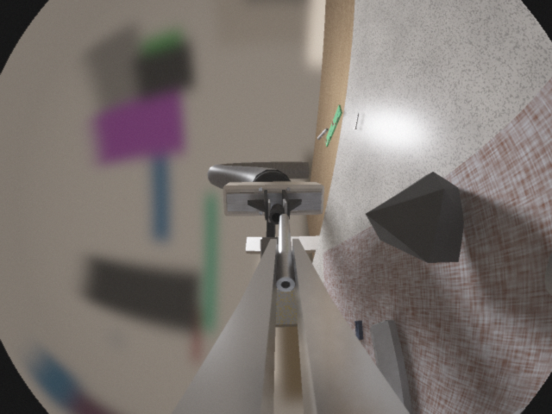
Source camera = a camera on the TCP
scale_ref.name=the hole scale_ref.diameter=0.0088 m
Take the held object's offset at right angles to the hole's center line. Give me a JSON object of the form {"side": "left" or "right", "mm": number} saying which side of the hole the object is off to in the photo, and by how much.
{"side": "right", "mm": 7}
